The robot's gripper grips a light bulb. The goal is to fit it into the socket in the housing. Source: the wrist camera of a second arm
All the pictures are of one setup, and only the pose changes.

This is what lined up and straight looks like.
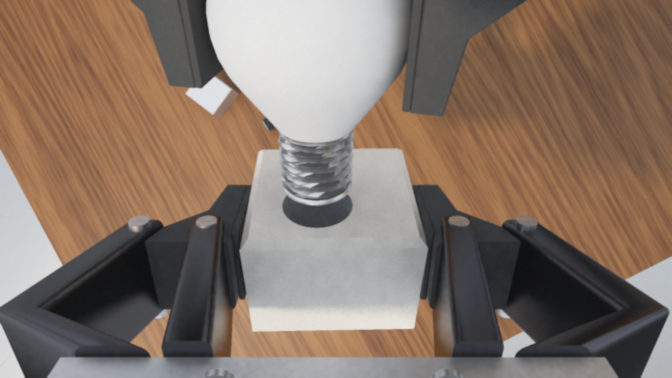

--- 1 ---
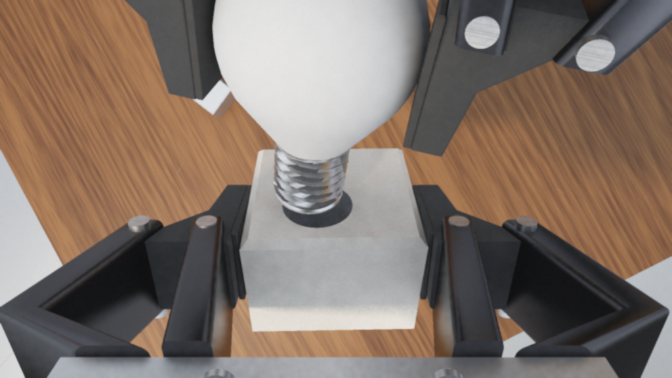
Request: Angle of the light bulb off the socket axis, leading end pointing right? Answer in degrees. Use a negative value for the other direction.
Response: -5
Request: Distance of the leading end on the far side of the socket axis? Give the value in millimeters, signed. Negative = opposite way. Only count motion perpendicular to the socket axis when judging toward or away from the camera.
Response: 0.6
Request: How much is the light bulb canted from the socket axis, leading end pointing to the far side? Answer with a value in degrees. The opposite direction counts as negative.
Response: 7
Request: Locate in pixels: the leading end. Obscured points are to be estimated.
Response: (308, 190)

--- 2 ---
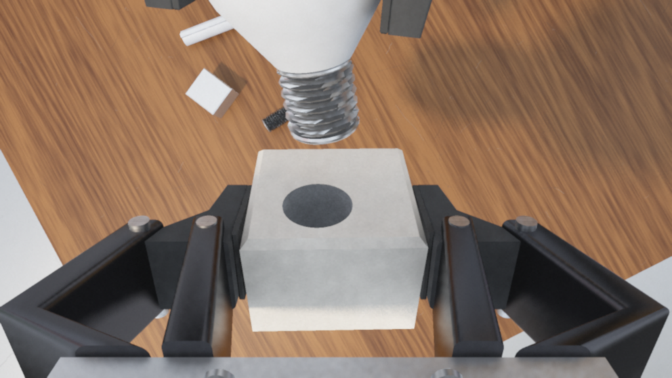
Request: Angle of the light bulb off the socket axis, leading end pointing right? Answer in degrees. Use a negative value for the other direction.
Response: 8
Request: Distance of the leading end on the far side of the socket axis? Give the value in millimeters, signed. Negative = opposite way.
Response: 6.6
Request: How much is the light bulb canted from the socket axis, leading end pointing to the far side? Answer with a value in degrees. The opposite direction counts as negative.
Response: -2
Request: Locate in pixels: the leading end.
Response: (324, 127)

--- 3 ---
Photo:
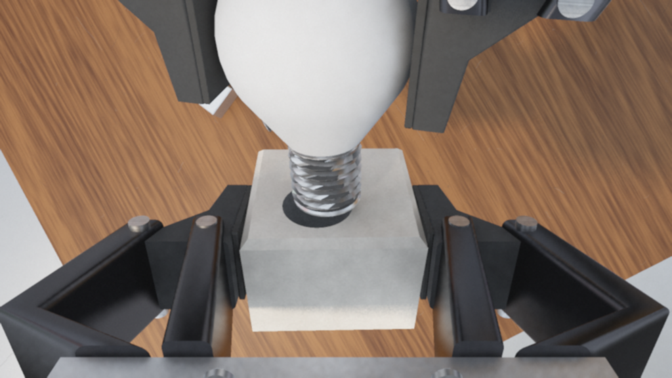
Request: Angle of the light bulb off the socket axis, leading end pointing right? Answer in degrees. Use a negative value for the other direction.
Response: 2
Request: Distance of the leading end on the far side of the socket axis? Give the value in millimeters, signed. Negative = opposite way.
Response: 0.2
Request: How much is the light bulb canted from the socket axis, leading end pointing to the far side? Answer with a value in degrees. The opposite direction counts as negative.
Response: -1
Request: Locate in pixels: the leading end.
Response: (327, 196)

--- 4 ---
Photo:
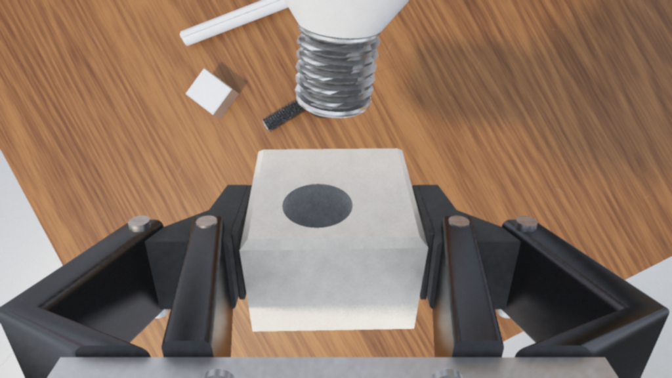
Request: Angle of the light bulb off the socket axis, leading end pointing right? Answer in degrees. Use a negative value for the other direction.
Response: -4
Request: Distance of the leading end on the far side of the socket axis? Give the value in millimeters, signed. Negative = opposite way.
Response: 3.7
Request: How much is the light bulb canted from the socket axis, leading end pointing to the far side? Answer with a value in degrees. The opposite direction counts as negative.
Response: 1
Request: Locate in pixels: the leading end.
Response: (333, 100)
